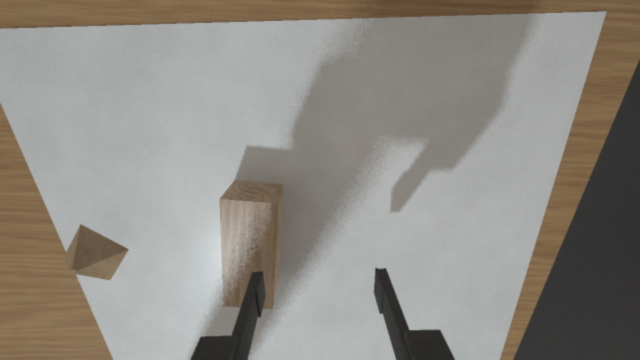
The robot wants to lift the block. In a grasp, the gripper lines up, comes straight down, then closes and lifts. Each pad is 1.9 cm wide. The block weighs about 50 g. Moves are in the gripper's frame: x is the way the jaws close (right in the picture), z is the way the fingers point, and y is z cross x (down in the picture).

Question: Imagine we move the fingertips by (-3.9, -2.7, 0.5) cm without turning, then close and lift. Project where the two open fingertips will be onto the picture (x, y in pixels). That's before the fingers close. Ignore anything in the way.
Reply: (194, 242) and (307, 239)

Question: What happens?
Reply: The fingers miss it, and close on air.

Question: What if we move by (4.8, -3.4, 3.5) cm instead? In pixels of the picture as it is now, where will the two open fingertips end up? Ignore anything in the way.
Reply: (340, 203) and (436, 201)

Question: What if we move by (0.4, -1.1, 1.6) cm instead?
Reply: (274, 251) and (377, 248)

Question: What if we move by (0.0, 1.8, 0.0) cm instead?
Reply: (267, 306) and (372, 303)

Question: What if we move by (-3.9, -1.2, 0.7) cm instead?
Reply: (201, 261) and (309, 258)
